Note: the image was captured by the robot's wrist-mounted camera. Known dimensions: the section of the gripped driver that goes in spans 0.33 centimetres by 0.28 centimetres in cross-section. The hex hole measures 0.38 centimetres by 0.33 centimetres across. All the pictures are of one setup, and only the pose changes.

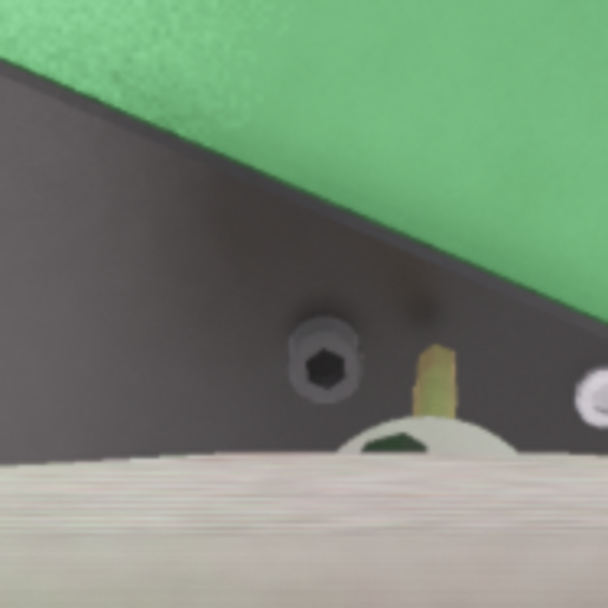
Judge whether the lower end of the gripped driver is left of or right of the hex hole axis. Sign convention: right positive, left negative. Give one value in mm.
9.4

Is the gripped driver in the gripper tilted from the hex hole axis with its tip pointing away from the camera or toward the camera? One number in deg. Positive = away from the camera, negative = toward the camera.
6

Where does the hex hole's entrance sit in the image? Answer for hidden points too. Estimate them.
[325, 369]

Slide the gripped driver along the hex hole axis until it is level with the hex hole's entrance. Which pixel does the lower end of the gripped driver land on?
[435, 354]

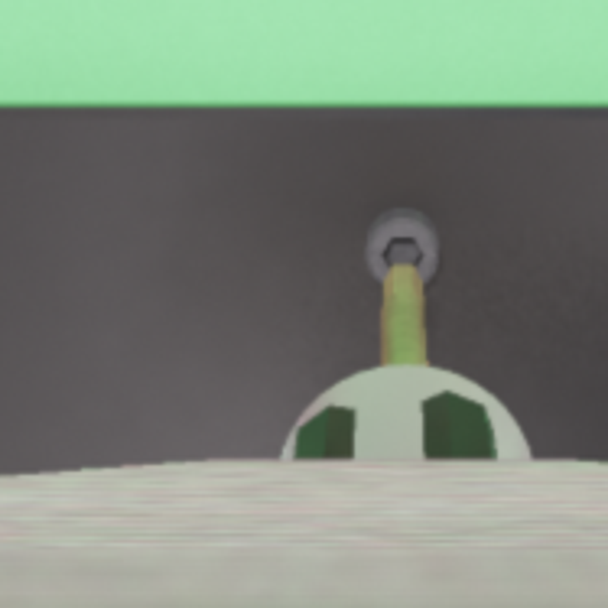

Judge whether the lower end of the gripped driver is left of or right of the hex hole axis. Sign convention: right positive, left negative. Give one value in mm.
0.0

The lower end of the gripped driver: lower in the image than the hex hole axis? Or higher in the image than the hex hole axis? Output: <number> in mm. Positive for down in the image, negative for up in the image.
0.0

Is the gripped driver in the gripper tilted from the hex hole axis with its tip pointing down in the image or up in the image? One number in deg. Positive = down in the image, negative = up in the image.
0

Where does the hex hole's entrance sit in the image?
[402, 255]

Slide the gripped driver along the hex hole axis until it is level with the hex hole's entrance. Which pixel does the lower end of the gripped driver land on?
[402, 256]

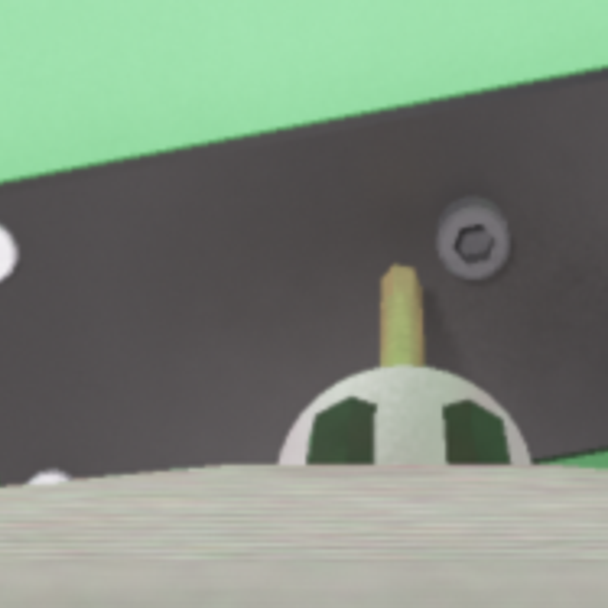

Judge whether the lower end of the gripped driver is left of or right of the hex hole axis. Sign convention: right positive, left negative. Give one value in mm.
-6.4

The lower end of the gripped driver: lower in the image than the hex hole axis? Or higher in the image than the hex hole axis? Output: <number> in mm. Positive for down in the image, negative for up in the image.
1.1

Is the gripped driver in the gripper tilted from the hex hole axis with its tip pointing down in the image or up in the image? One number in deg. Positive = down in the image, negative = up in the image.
0

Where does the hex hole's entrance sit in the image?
[474, 244]

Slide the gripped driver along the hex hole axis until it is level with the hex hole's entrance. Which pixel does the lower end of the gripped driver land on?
[400, 256]

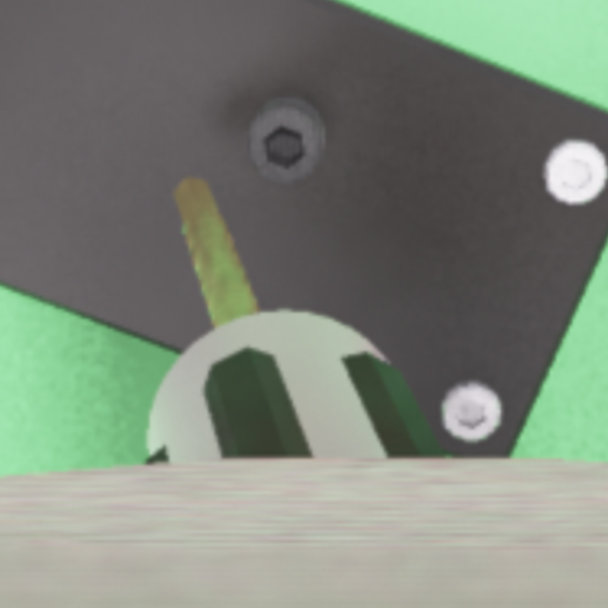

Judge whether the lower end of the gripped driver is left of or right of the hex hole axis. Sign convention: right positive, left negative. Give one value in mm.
-6.8

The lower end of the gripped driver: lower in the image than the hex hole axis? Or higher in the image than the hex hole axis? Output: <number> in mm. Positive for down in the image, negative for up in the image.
1.6

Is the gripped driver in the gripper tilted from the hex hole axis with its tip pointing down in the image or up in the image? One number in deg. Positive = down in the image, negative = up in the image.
-1

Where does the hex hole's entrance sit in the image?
[284, 147]

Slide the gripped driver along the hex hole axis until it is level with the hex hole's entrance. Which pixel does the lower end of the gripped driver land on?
[205, 165]

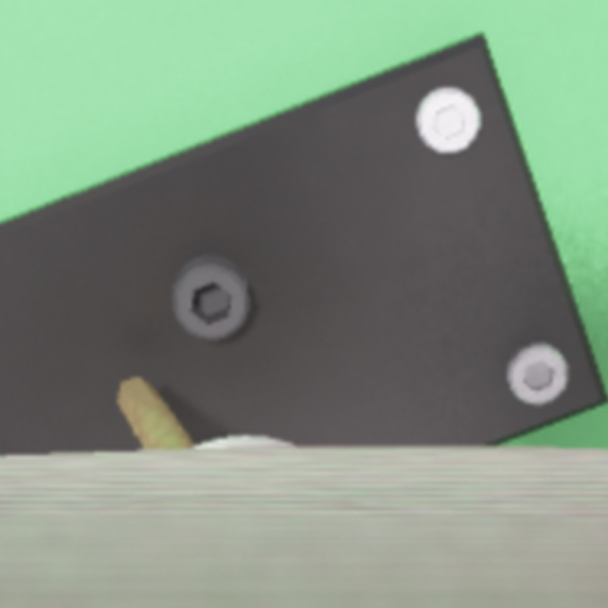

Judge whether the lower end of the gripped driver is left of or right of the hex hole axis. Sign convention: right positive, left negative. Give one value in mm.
-6.5

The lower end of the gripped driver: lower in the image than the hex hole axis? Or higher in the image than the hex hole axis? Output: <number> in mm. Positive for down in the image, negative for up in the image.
6.4

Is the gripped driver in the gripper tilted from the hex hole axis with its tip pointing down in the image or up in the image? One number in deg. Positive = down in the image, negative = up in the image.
3

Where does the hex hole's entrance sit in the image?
[211, 303]

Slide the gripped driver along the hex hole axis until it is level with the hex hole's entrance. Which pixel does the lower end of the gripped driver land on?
[137, 379]

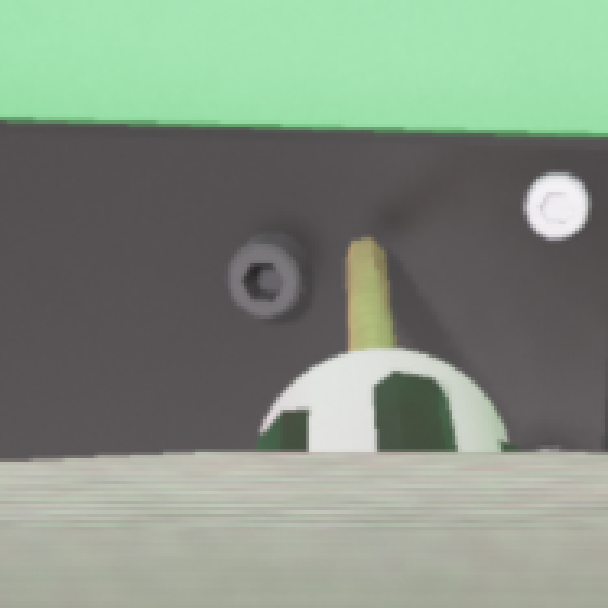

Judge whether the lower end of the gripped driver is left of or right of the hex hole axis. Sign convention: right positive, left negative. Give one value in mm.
9.0

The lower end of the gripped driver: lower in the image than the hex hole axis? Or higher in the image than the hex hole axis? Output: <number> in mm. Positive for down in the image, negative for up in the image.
-2.9

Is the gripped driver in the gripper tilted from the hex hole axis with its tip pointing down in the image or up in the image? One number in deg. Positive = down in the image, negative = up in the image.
-1

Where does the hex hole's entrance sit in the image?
[262, 282]

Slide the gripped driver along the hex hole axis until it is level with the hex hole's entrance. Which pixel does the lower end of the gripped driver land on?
[368, 251]

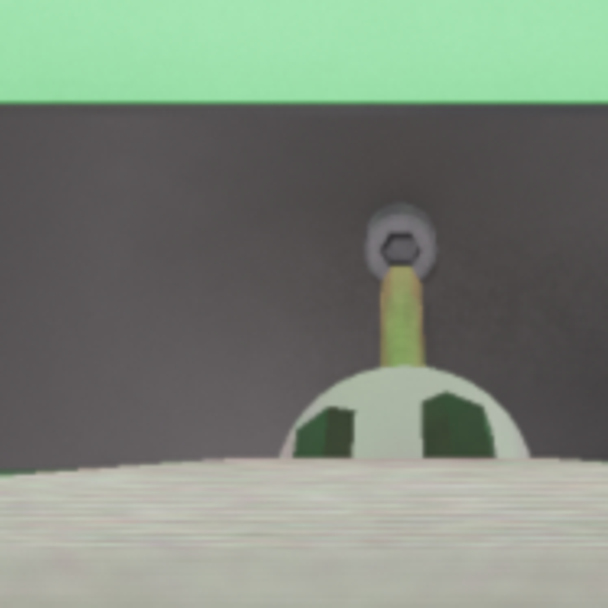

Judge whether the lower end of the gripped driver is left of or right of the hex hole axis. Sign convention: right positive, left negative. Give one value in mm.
0.0

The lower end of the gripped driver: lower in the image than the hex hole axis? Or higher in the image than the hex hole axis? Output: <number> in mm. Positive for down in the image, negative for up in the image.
0.0

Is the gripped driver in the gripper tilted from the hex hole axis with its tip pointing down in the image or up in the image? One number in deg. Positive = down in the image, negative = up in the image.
0

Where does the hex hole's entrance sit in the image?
[400, 251]

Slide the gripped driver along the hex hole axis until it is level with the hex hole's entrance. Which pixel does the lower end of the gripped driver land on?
[400, 251]

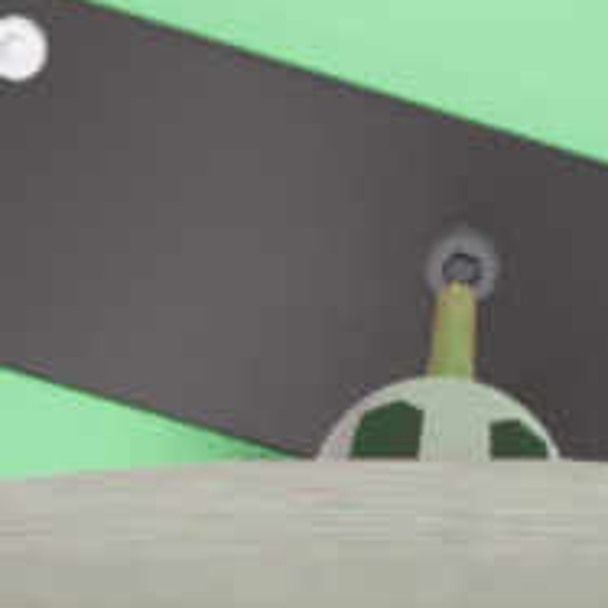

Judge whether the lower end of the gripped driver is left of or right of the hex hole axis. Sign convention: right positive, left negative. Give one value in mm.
-0.2

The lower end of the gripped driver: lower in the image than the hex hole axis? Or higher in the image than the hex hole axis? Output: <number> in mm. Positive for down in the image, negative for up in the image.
0.0

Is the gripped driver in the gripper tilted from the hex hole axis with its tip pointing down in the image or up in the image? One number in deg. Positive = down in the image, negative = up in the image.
0

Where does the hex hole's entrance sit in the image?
[462, 271]

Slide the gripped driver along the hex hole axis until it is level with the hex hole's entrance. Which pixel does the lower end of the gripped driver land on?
[460, 271]
